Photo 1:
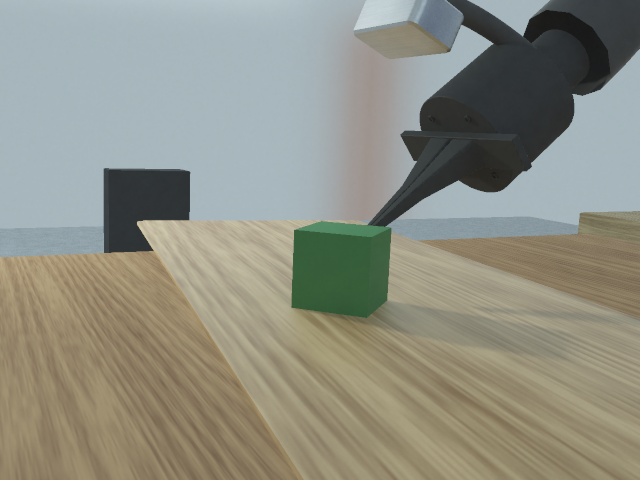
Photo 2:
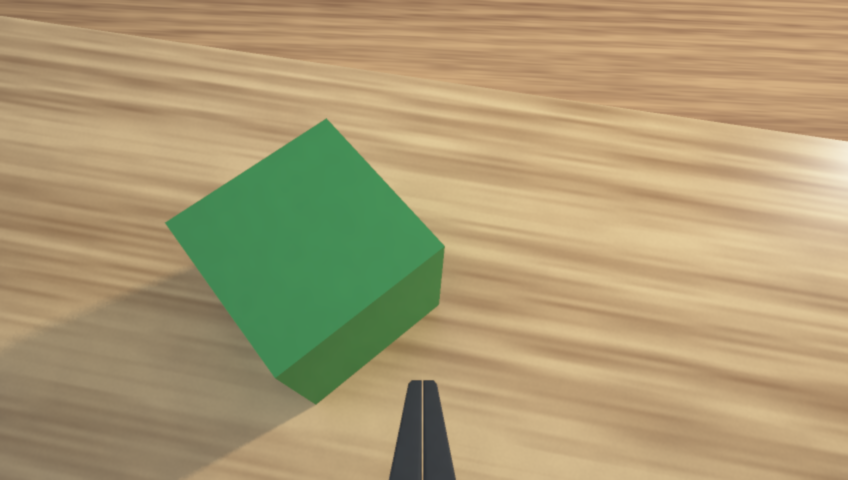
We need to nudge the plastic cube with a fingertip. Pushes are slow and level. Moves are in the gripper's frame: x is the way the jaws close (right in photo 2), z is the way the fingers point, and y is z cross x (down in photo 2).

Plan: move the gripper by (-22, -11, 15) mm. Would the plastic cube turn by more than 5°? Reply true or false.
true
